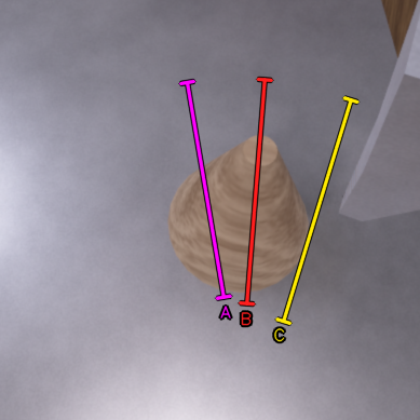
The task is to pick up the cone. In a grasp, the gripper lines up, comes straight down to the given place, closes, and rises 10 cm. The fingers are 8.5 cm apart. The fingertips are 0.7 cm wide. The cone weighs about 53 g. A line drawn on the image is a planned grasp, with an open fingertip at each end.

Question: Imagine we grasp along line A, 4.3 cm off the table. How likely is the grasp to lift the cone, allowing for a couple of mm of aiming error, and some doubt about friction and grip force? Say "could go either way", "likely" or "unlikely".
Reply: unlikely
